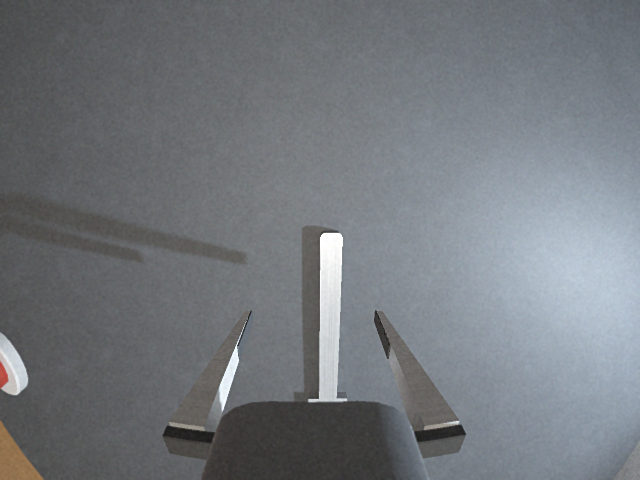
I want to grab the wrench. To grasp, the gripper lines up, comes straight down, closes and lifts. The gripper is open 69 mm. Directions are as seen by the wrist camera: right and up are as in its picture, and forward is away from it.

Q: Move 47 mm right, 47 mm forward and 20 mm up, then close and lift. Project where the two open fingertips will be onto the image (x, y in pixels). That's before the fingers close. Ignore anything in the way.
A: [332, 273] and [427, 271]

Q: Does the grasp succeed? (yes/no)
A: no
